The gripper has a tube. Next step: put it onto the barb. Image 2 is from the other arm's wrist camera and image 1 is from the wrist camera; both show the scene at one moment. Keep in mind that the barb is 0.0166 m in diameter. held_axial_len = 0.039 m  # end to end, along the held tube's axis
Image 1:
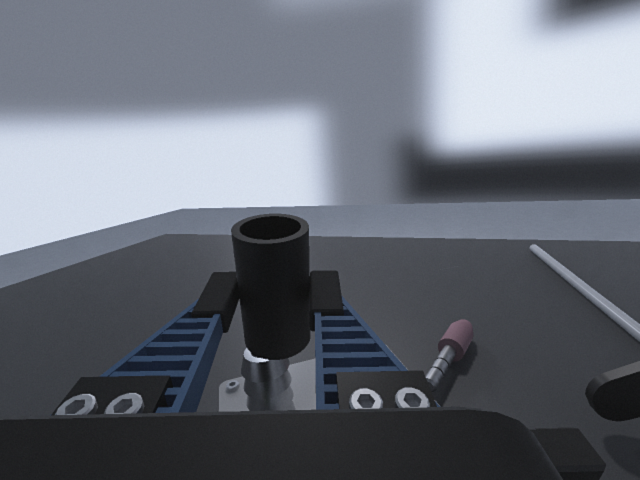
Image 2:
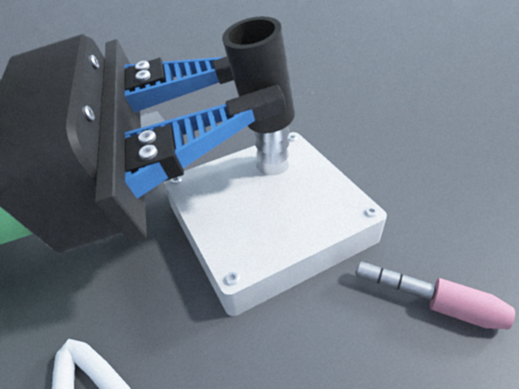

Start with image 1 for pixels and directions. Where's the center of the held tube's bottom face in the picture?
(278, 336)

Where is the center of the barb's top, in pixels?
(263, 350)

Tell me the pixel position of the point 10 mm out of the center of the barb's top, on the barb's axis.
(259, 323)

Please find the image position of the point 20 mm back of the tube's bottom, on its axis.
(274, 284)

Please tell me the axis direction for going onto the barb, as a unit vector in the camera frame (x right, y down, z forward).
[0.09, 0.96, 0.26]

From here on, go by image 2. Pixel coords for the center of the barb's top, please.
(271, 120)

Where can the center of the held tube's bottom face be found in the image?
(270, 117)

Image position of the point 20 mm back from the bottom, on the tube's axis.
(261, 77)

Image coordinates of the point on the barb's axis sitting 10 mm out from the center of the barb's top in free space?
(271, 101)

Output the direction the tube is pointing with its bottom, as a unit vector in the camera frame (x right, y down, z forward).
[0.19, 0.63, 0.76]

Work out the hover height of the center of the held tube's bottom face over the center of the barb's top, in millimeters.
6

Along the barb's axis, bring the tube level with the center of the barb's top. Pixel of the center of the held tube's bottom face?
(270, 128)

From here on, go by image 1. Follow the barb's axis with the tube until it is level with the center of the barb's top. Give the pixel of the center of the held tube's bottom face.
(280, 352)

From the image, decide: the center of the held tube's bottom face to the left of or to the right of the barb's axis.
right

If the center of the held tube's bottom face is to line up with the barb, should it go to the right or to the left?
left

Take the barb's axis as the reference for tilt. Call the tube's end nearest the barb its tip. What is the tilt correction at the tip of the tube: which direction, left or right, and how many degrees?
Right, 2°

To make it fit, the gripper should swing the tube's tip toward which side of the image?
Right

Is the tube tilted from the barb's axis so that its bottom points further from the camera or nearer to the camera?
further

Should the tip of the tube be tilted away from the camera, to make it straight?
No

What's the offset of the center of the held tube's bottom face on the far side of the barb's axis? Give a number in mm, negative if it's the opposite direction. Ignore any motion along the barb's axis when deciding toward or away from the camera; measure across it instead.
-3

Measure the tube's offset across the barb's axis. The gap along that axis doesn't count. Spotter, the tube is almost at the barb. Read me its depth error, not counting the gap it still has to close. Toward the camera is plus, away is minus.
+3 mm
